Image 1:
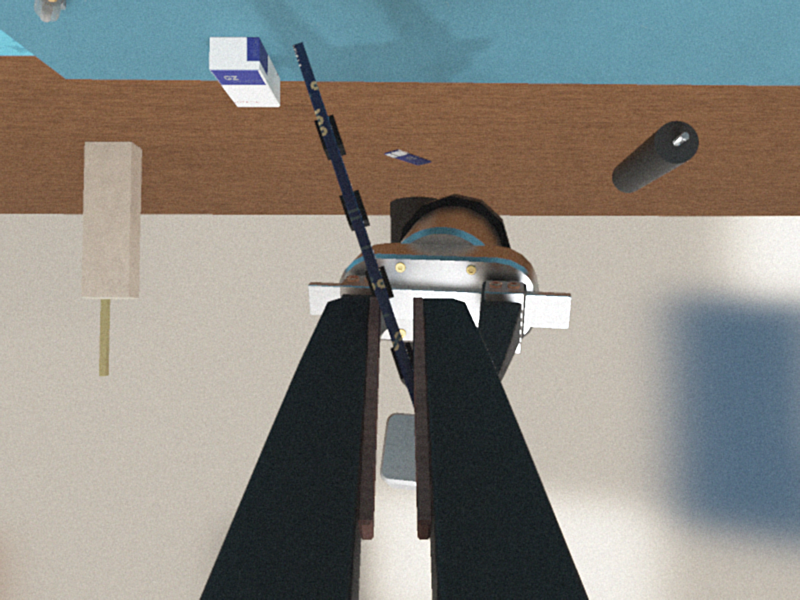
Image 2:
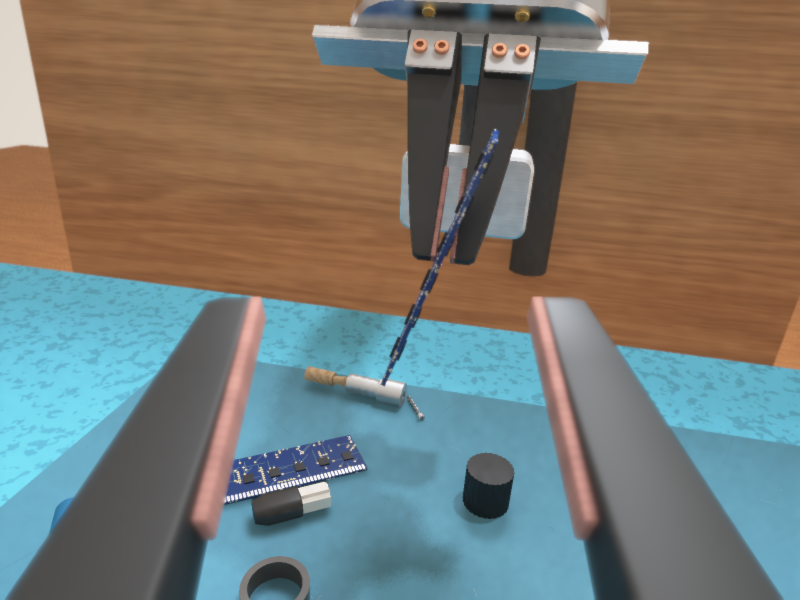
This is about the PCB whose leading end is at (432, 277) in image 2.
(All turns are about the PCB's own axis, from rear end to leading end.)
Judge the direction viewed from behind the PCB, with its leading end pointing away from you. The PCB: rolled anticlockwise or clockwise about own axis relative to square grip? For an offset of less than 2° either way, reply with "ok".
anticlockwise
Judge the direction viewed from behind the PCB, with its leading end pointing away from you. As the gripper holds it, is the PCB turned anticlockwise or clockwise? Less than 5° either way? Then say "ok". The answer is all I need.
anticlockwise
